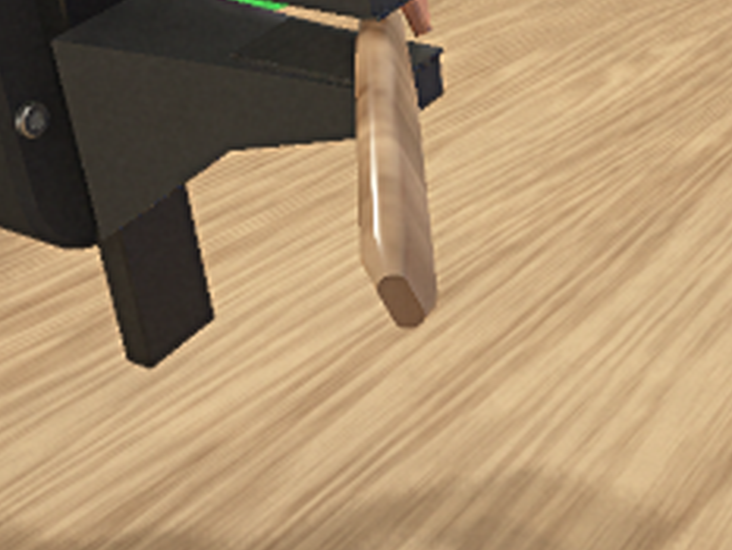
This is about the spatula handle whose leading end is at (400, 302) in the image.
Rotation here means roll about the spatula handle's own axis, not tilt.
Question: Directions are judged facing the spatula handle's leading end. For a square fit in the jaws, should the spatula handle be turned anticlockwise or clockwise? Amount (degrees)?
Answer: 18.4° clockwise

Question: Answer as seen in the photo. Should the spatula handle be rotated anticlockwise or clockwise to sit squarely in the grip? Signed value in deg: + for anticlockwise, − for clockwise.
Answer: -18.4
